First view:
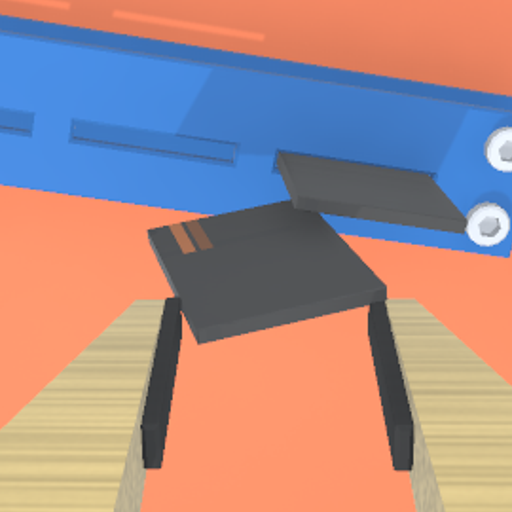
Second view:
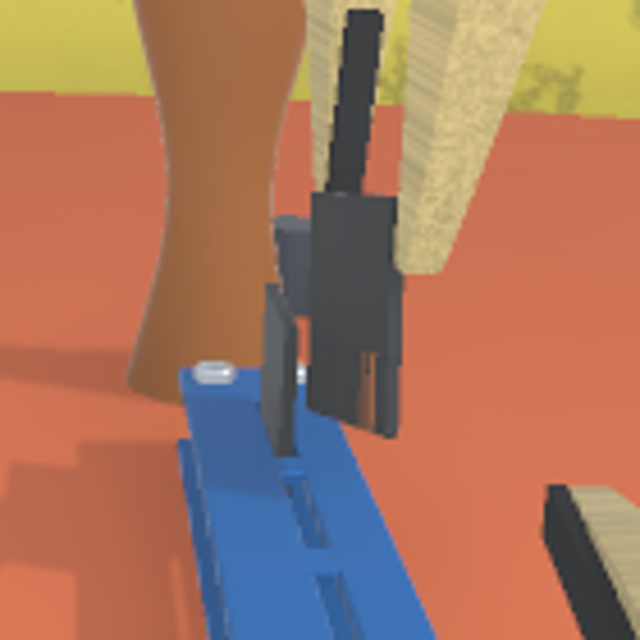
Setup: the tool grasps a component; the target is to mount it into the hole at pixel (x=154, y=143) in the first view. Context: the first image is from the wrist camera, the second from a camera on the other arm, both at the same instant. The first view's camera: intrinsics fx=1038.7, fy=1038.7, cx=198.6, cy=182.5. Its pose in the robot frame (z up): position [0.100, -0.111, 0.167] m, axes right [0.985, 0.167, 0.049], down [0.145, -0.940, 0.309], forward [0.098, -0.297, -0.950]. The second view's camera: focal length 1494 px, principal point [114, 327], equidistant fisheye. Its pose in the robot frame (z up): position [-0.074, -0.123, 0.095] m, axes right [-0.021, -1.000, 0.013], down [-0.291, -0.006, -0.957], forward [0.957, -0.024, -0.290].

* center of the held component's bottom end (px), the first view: [226, 218]
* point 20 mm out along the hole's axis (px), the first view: [156, 184]
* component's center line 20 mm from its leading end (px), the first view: [265, 274]
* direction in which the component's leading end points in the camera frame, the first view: [-0.23, -0.33, 0.92]
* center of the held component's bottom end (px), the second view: [350, 423]
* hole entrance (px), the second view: [304, 507]
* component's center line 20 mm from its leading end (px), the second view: [354, 280]
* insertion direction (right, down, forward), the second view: [-0.01, 0.96, 0.29]
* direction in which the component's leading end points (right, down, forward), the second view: [-0.01, 0.99, 0.11]
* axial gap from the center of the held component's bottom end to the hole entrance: 7.6 mm
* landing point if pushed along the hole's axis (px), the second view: [346, 473]
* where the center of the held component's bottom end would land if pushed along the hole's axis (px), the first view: [222, 202]

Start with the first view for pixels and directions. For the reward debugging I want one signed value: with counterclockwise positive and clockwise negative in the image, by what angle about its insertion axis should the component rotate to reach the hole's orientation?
-17°

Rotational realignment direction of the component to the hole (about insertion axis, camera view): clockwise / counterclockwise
clockwise

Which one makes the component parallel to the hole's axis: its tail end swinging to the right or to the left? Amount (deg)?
10° left

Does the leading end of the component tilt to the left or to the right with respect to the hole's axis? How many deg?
10° left

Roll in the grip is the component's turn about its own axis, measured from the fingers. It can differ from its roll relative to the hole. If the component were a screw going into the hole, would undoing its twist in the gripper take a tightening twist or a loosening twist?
It would take a tightening twist of 5 degrees.

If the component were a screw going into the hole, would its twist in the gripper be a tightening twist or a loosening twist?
It would be a loosening twist of 5 degrees.

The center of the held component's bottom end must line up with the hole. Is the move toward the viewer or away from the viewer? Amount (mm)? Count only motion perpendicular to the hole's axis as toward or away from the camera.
10.9 mm toward

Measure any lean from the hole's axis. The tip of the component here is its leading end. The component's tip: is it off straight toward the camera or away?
Toward, by 3°.

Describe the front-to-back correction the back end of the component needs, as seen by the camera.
Leaning toward the camera

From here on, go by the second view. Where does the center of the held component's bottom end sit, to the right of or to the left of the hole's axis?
right
